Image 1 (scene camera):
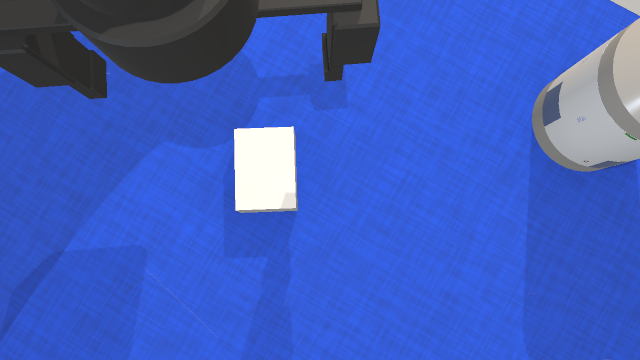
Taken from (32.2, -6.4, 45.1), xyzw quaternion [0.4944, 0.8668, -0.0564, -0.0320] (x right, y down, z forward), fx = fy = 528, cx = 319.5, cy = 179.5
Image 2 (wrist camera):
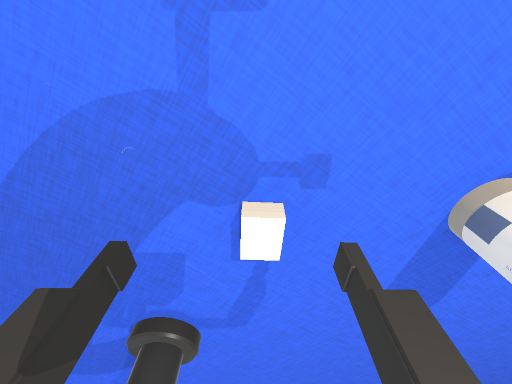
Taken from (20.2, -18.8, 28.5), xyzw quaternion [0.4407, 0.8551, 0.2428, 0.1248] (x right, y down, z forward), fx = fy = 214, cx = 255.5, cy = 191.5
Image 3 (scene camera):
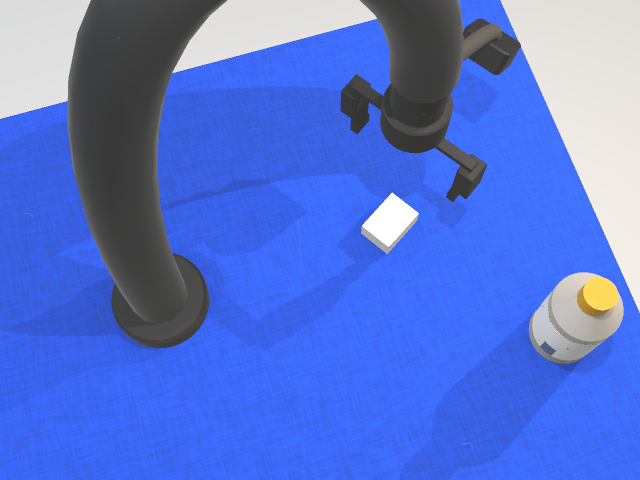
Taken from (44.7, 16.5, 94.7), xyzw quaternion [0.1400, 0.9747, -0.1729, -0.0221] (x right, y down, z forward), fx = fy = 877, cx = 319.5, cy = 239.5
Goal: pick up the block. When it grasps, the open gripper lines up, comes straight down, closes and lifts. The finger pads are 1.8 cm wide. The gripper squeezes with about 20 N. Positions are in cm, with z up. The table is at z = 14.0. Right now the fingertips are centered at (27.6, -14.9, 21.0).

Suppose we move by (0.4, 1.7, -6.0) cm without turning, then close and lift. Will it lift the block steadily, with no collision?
Yes

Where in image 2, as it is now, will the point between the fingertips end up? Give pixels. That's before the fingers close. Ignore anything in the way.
(257, 205)

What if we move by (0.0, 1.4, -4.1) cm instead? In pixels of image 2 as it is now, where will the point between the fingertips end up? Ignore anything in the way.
(257, 215)

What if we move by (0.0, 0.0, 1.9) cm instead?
(230, 288)
